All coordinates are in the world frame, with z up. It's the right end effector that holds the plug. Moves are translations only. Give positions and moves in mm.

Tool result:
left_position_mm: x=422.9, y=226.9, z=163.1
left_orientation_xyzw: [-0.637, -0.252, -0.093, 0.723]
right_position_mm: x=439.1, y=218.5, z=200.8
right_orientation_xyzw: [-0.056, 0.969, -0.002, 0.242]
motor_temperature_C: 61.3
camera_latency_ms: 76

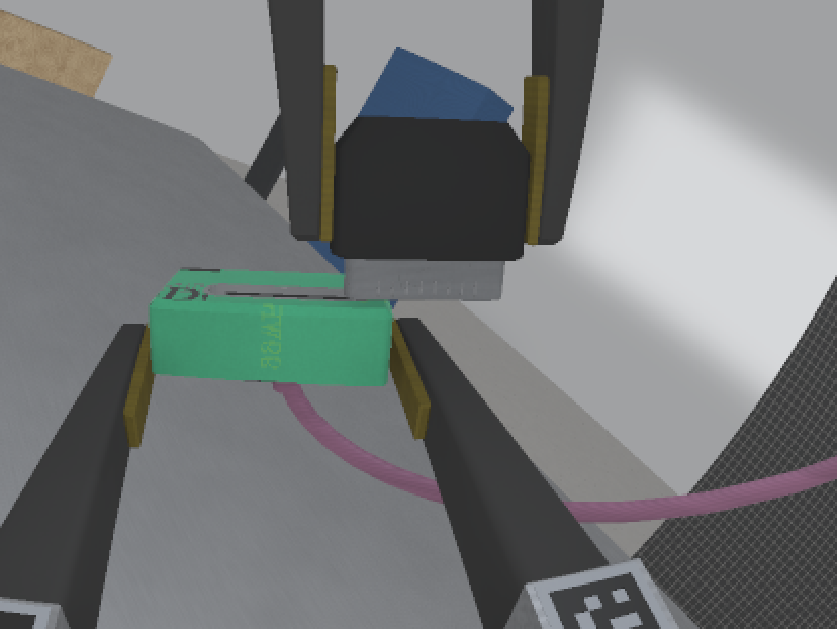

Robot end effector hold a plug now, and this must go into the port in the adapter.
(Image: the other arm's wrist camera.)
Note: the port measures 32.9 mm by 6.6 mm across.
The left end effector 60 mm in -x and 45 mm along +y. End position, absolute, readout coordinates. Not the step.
x=362.9, y=271.9, z=163.1
